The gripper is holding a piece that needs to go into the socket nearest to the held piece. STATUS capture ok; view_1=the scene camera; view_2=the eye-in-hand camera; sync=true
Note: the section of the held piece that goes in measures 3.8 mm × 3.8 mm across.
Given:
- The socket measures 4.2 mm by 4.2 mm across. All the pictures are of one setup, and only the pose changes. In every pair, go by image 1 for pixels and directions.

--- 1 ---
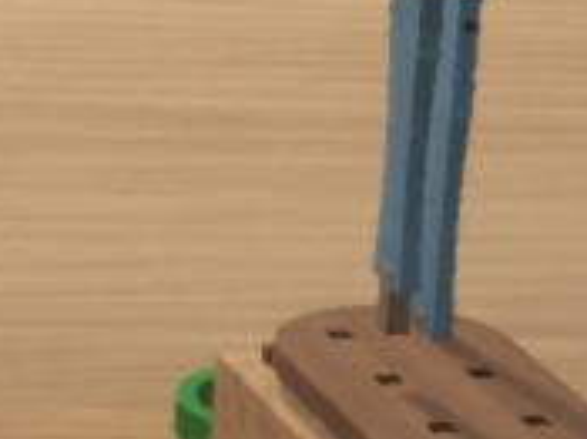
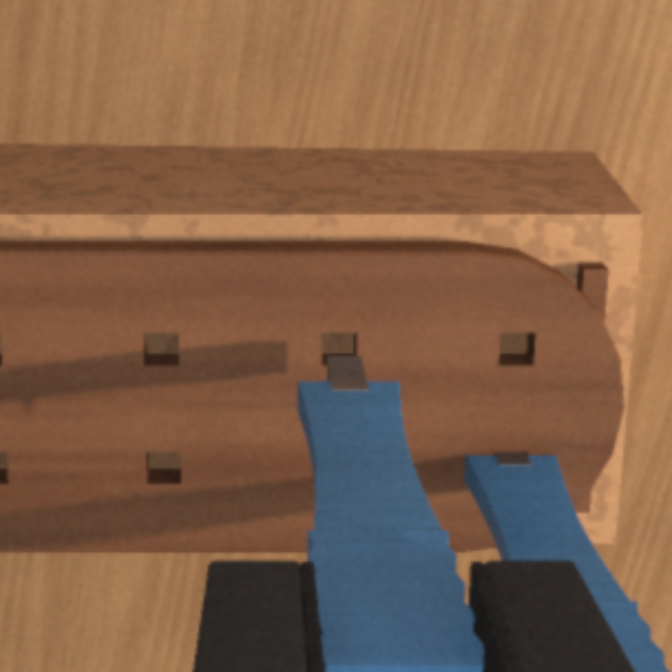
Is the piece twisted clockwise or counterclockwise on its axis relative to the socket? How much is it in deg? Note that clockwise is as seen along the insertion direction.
0°
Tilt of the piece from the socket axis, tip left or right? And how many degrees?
0°
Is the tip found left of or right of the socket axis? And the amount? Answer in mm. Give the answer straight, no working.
0.0 mm
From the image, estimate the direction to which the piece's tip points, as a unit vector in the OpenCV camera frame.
[-0.08, 0.93, 0.36]

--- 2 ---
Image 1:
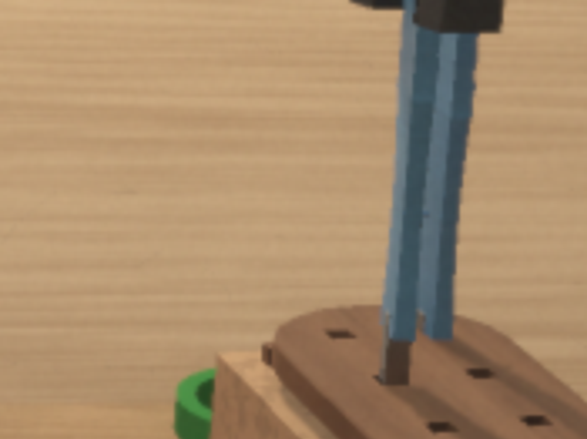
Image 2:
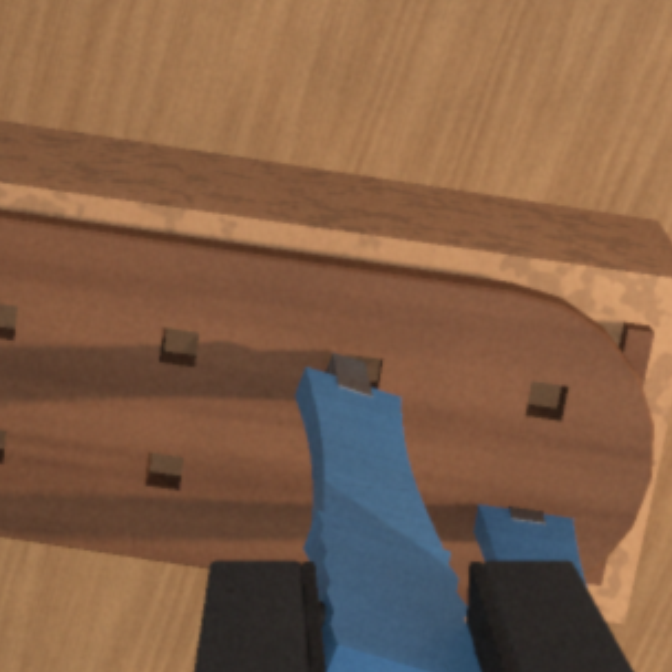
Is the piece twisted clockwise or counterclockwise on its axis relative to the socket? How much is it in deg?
clockwise, 11°
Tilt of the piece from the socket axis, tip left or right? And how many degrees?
0°
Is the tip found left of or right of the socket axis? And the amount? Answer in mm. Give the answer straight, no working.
right, 0.8 mm
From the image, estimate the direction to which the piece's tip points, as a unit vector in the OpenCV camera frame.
[-0.09, 0.96, 0.27]
